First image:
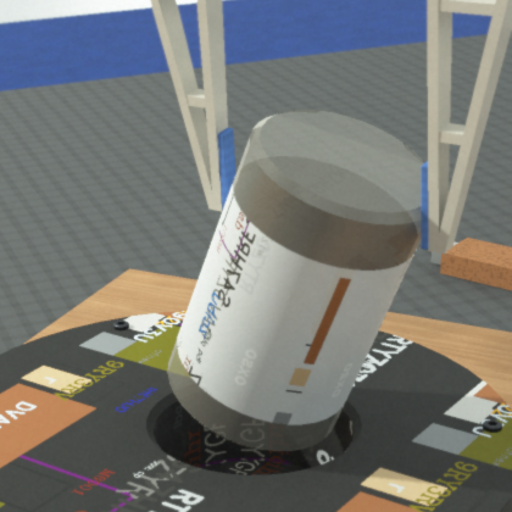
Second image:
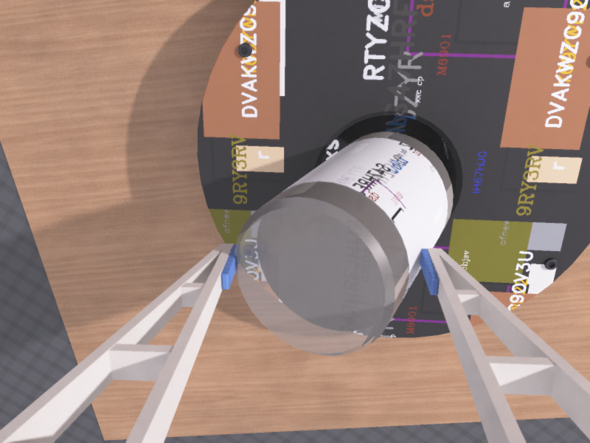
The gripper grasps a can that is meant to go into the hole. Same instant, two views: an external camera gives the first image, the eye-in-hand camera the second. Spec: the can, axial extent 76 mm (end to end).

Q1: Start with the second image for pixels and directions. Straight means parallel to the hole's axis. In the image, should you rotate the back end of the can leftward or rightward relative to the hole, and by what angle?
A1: Rightward, 21°

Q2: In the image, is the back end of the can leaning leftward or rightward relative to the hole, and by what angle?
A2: Leftward, 21°

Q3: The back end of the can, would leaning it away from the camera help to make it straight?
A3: Yes

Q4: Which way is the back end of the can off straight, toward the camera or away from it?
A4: Toward the camera, by 7°.

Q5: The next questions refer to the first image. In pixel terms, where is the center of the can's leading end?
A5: [250, 394]

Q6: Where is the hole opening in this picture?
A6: [253, 422]

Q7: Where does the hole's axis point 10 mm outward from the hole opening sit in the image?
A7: [252, 388]

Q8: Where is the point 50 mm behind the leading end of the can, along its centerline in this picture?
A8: [311, 246]

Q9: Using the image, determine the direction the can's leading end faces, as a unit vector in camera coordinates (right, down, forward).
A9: [-0.23, 0.77, 0.60]

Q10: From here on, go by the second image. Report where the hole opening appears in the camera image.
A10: [386, 184]

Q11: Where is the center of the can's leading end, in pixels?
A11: [390, 192]

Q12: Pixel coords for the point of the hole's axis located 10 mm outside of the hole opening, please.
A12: [388, 194]

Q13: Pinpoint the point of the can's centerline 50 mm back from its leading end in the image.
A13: [342, 244]

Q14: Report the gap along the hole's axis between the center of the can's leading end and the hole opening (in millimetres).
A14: 8.2 mm

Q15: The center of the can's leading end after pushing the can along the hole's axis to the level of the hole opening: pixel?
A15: [388, 184]

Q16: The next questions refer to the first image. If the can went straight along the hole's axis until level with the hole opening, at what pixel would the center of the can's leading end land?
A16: [250, 421]
